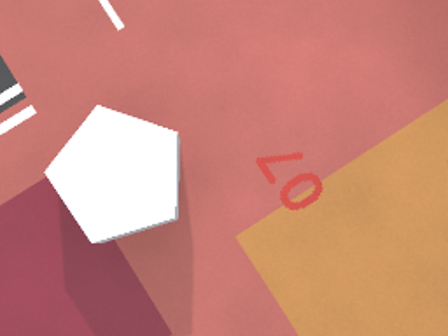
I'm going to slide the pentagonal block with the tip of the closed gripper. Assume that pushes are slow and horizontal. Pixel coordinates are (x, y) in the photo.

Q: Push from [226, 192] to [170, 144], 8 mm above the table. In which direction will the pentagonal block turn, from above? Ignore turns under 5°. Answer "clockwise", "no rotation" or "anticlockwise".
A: anticlockwise
